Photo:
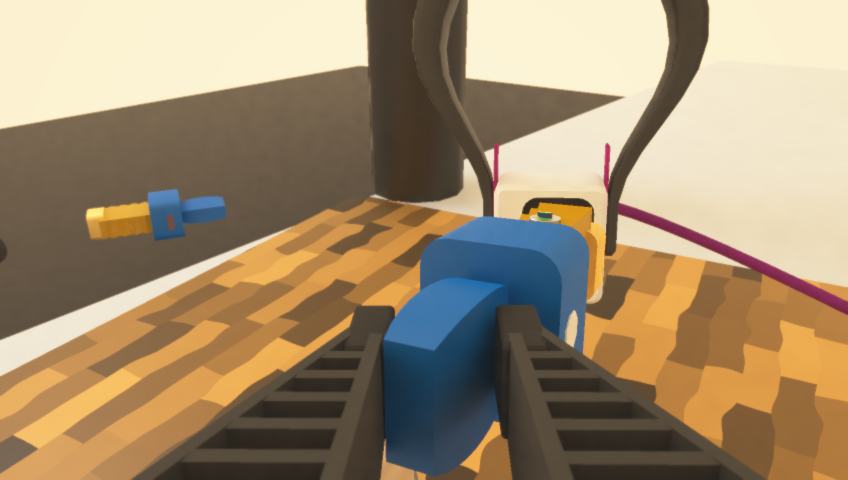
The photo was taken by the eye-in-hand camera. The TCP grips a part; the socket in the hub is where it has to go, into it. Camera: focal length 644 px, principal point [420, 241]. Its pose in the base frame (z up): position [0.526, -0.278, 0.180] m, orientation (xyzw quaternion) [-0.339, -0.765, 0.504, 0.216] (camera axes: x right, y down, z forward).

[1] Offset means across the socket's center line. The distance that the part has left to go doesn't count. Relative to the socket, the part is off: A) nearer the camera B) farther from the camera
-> A
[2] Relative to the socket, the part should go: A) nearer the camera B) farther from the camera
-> B
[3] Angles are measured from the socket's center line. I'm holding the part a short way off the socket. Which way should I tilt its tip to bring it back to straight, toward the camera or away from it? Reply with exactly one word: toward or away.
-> toward
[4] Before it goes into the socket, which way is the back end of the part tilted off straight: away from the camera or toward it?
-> The back end is tilted 4° toward the camera.
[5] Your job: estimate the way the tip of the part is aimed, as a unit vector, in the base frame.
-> [-0.96, -0.26, -0.13]
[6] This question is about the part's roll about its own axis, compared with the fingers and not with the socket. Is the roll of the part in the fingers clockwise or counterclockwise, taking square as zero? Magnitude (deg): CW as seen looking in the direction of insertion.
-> 1° clockwise
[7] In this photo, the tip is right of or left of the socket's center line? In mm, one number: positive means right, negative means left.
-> +3.3
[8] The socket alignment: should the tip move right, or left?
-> left
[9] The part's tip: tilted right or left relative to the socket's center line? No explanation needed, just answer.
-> right
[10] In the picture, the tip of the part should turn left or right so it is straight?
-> left
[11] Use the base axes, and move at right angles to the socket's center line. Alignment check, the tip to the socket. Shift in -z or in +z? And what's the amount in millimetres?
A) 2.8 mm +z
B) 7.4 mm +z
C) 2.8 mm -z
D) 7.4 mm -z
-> C
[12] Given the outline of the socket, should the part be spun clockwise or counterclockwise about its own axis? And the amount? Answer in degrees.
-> 1° counterclockwise
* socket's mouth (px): [557, 231]
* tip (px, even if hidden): [570, 253]
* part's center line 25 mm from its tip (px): [542, 279]
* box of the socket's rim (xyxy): [522, 198, 593, 264]
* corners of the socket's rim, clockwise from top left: [523, 198], [593, 199], [590, 264], [522, 262]
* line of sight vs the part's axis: 21°
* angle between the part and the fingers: 26°
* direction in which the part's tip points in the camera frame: [0.46, -0.24, 0.86]
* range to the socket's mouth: 20.5 cm
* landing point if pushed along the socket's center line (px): [567, 223]
